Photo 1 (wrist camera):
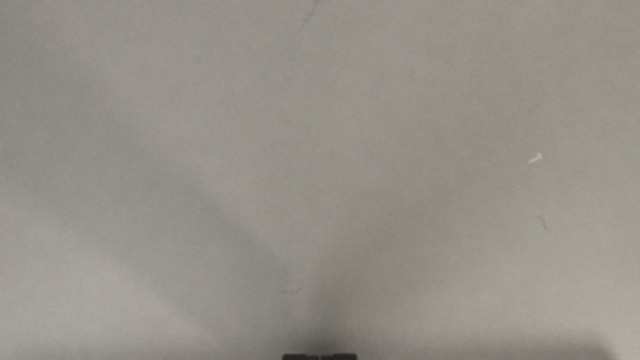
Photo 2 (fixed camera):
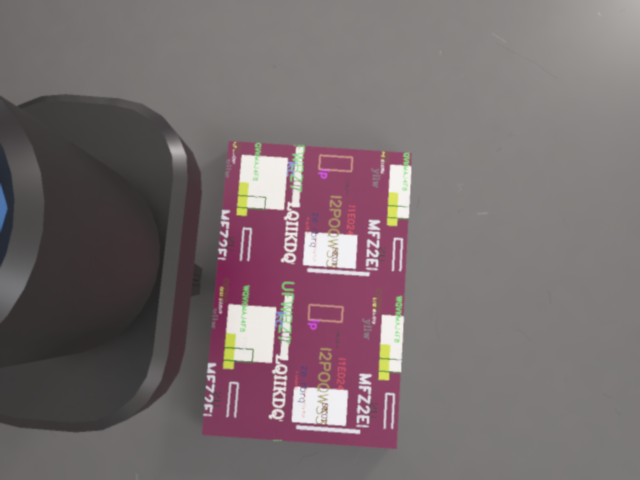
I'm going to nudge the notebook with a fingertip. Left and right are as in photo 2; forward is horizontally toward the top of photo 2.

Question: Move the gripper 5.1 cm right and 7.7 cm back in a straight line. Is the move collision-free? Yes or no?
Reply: No
